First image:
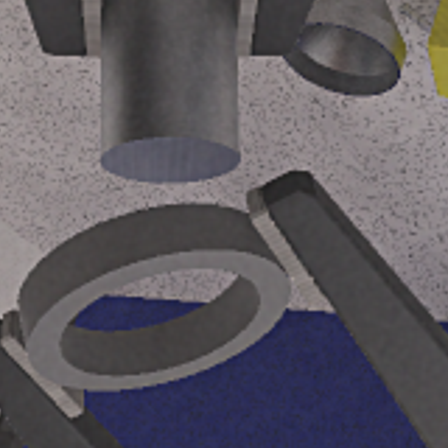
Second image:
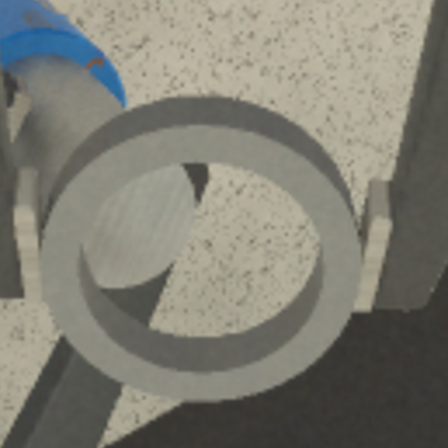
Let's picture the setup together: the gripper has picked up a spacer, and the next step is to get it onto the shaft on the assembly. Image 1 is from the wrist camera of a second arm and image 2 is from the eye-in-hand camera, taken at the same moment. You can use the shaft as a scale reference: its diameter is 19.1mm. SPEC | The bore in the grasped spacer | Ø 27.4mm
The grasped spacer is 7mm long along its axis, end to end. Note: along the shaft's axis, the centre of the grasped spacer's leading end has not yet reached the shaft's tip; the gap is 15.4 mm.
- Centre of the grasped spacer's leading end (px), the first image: (148, 279)
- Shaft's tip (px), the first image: (170, 161)
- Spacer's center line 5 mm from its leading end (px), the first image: (157, 311)
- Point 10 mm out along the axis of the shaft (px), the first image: (170, 232)
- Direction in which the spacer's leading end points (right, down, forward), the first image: [-0.25, -0.80, 0.54]
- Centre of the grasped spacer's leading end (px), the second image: (201, 239)
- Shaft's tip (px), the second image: (122, 216)
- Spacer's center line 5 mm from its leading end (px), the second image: (201, 262)
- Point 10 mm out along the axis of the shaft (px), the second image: (148, 247)
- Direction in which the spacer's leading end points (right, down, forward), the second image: [-0.04, -0.67, 0.74]
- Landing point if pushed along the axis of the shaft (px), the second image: (158, 192)
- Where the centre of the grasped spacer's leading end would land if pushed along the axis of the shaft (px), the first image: (147, 172)

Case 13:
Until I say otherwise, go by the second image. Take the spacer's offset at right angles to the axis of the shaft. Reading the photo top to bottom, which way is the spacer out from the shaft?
Toward the top

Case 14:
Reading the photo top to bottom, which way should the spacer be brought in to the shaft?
Toward the bottom

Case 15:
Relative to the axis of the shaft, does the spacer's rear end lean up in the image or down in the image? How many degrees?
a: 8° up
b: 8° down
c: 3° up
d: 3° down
b

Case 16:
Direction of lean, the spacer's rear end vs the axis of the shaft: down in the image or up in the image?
Down

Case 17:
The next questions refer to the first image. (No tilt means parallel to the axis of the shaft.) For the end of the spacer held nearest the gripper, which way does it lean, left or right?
right

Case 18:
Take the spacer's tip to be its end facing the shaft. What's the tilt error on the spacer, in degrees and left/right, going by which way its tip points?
14° left

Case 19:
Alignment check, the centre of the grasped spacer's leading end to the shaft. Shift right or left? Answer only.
Right

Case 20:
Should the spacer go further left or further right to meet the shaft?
right
